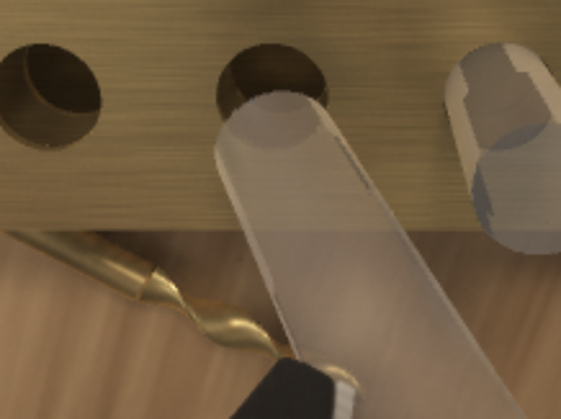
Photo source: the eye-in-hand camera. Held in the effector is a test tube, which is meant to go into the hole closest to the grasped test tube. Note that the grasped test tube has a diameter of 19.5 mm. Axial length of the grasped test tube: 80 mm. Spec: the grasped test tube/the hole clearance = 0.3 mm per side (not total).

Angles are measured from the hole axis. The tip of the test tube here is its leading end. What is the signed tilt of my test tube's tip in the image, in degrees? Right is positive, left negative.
-21°

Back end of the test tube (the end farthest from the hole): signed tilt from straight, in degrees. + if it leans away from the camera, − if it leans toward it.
6°

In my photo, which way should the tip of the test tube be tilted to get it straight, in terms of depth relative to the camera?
Away from the camera

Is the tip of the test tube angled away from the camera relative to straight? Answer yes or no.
no

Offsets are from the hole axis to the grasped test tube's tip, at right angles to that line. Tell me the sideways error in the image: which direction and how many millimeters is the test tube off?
Right, 2 mm

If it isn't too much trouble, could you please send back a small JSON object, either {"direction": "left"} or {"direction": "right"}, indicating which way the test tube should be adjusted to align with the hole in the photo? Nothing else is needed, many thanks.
{"direction": "left"}

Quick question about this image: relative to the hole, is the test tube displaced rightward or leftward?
It's displaced rightward.
